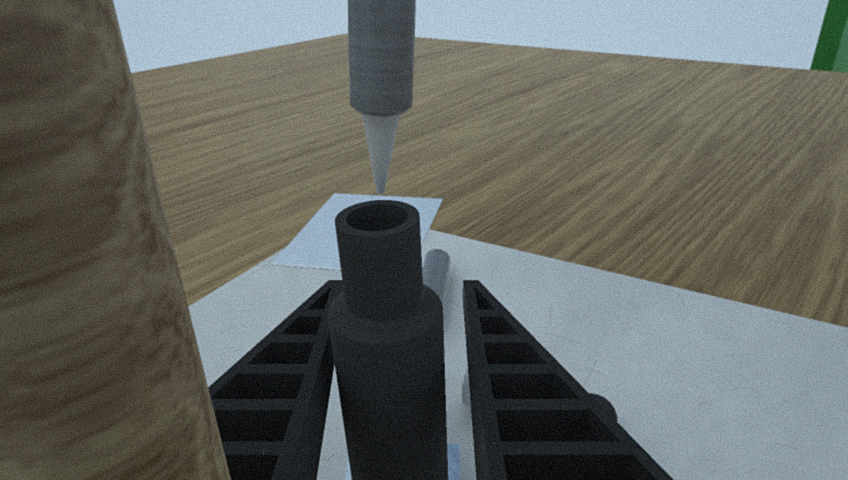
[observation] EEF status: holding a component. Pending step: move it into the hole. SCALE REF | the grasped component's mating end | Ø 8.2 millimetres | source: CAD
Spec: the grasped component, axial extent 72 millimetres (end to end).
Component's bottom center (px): (380, 192)
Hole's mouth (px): (377, 217)
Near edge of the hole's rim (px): (378, 230)
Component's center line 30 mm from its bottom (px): (381, 50)
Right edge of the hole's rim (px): (408, 214)
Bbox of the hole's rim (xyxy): [345, 204, 408, 231]
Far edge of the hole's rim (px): (376, 204)
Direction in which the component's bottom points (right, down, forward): [-0.04, 0.88, 0.48]
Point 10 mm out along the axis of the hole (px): (373, 170)
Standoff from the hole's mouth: 1.1 mm
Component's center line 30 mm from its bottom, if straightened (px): (368, 50)
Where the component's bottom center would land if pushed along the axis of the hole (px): (380, 197)

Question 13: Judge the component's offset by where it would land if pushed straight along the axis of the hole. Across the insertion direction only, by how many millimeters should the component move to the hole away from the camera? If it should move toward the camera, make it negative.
-10.0 mm

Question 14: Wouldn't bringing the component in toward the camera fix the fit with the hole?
Yes

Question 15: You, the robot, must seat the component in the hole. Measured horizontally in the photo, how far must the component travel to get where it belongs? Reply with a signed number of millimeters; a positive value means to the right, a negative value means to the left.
-1.1 mm

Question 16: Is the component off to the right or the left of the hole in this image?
The right

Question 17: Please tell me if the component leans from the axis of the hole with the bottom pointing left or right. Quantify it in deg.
Left, 5°

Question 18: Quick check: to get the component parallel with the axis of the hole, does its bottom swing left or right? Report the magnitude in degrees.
Right, 5°

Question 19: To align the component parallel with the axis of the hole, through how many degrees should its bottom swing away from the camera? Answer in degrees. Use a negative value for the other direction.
-1
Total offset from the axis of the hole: 10.1 mm
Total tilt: 5°
